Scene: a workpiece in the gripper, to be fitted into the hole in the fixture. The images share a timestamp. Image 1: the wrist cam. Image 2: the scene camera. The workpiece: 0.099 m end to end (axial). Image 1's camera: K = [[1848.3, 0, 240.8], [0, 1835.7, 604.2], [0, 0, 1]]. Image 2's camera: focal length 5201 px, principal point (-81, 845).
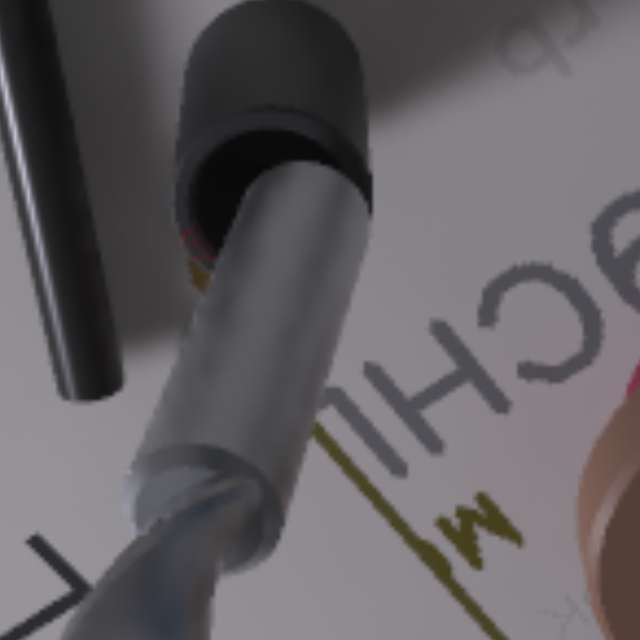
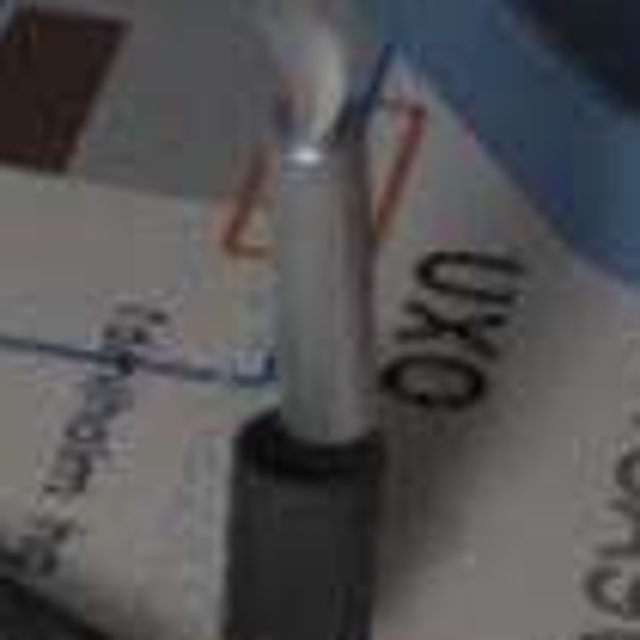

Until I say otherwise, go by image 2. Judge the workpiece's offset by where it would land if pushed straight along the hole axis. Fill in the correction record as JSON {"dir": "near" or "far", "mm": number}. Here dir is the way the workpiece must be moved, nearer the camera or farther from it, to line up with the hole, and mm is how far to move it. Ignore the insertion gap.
{"dir": "near", "mm": 2.3}
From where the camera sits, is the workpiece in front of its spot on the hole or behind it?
behind
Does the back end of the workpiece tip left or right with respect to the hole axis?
Left
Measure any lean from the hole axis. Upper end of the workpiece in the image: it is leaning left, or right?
left
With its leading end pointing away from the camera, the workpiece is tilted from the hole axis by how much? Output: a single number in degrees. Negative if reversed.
9
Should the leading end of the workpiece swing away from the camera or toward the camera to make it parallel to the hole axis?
Toward
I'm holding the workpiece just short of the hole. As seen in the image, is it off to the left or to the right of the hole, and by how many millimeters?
To the right, 2.1 mm
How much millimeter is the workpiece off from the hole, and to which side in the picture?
2.1 mm to the right
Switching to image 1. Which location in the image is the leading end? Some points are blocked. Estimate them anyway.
(307, 216)
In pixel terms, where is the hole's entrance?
(271, 204)
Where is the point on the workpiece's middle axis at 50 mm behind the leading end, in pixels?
(180, 572)
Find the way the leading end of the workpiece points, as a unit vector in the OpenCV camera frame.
[0.19, -0.62, 0.76]
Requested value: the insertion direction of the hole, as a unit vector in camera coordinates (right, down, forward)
[0.02, -0.60, 0.80]
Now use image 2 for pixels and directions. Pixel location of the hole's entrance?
(309, 445)
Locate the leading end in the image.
(330, 415)
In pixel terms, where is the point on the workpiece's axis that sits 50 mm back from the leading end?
(313, 77)
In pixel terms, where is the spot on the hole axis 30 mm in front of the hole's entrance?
(325, 224)
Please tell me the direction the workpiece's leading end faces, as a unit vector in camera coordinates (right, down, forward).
[0.10, 0.65, 0.75]
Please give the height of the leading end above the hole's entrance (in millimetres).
2.7 mm
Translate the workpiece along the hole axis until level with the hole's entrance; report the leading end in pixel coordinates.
(329, 435)
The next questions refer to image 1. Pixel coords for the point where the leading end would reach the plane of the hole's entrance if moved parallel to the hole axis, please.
(307, 203)
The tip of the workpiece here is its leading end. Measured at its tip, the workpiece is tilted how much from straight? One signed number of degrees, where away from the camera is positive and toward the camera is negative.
-3°
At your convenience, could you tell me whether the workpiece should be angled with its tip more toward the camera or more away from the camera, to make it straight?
Away
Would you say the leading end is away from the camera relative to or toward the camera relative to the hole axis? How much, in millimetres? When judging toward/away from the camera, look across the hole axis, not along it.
Toward, 0.1 mm
